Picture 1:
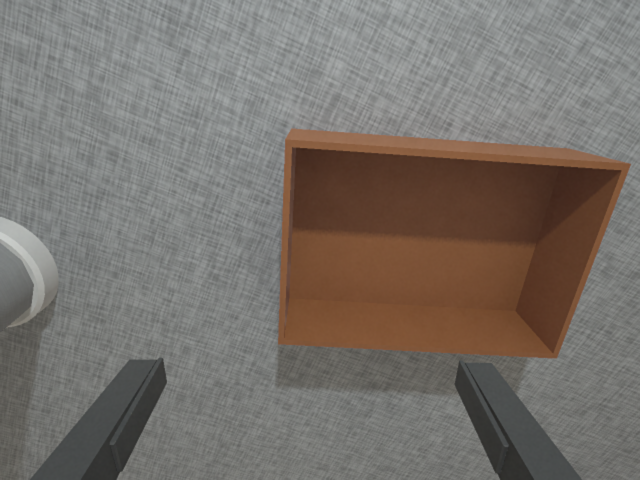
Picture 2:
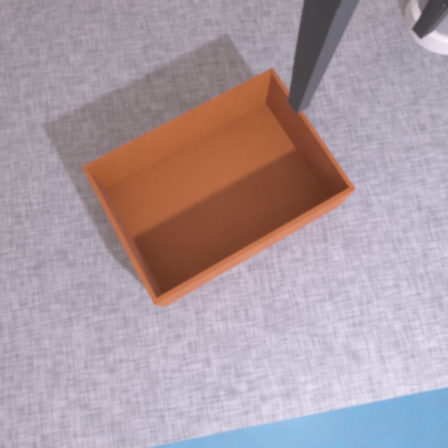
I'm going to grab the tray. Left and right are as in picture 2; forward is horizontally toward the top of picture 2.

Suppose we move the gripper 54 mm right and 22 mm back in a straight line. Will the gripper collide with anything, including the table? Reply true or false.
false
